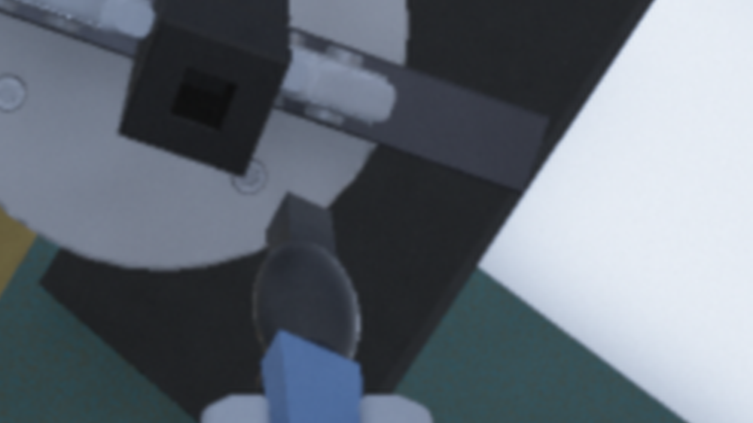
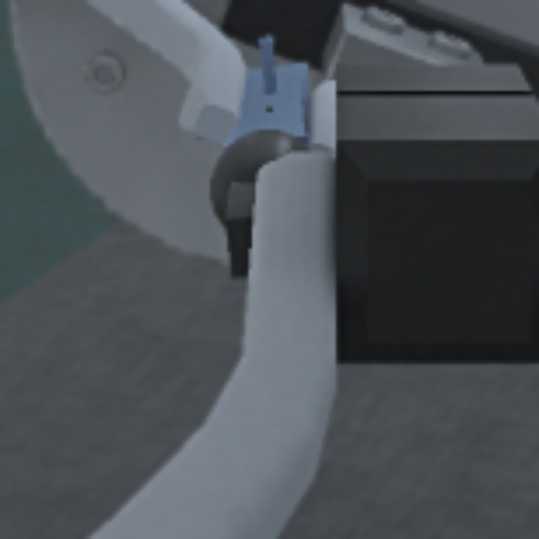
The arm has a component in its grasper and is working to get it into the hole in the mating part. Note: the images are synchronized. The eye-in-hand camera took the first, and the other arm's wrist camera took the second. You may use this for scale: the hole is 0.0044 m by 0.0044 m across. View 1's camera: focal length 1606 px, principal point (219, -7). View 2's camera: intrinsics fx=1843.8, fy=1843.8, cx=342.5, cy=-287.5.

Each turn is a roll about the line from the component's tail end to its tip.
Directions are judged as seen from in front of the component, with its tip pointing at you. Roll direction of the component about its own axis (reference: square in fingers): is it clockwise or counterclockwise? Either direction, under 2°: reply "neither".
counterclockwise

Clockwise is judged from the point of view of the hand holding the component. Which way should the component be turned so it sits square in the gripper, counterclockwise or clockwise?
counterclockwise

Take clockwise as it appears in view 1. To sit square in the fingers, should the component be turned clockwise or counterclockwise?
counterclockwise

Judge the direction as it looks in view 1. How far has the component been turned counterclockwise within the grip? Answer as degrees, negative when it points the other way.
-26
